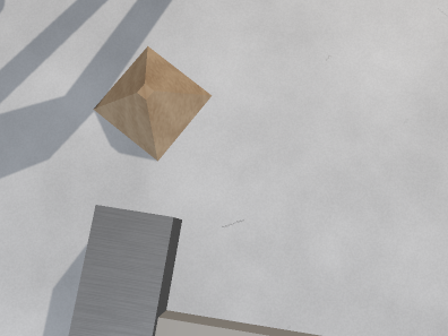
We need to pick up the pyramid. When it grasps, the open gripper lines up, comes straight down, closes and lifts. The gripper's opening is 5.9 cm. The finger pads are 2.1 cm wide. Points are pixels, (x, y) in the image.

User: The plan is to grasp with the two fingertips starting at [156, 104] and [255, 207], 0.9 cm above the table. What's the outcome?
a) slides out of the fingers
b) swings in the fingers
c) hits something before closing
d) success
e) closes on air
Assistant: c
